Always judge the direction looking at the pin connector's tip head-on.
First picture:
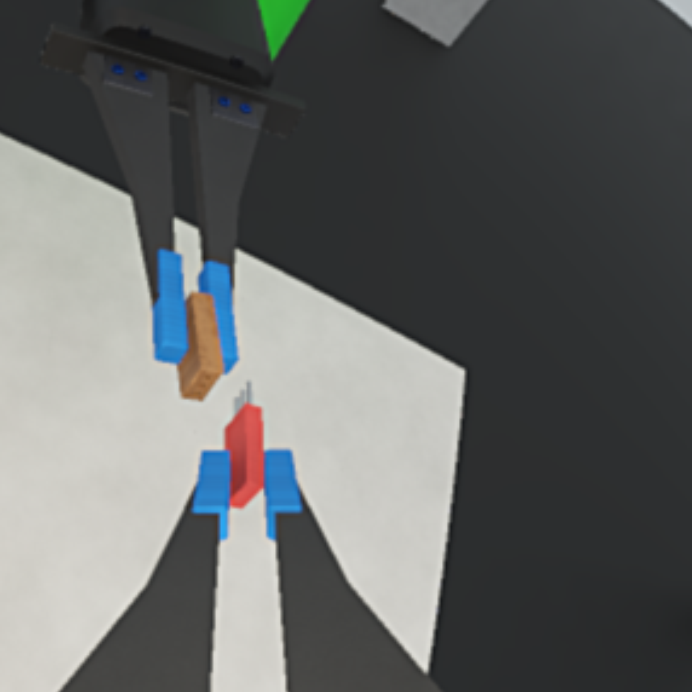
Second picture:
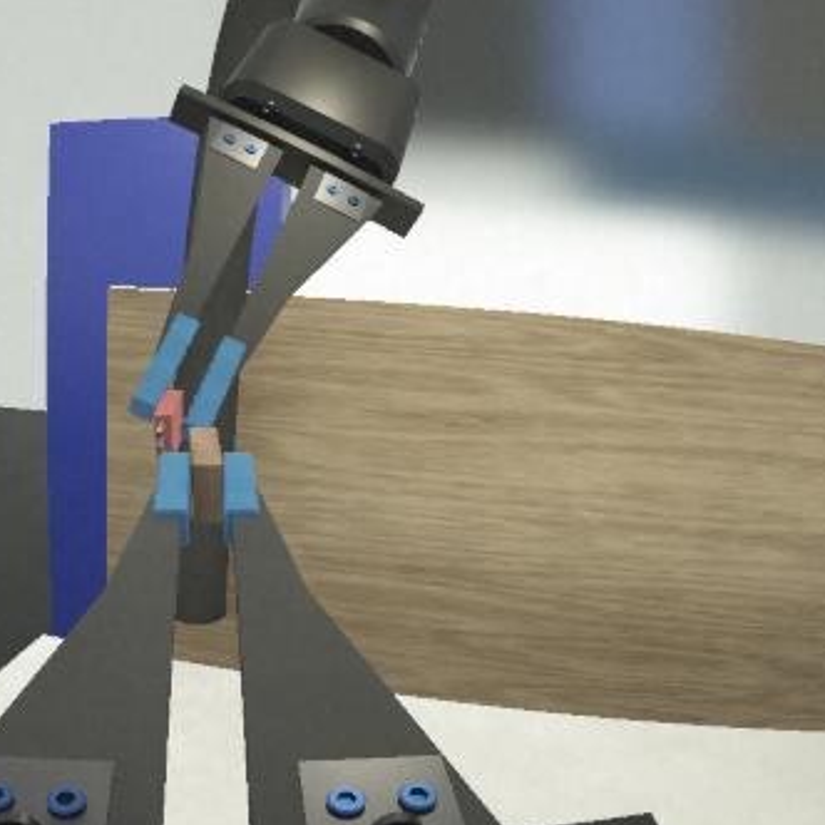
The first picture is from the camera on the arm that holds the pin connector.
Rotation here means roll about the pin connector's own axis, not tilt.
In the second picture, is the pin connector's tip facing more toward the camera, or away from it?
toward
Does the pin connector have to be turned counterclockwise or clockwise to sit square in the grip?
clockwise
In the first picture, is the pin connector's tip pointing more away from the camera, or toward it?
away
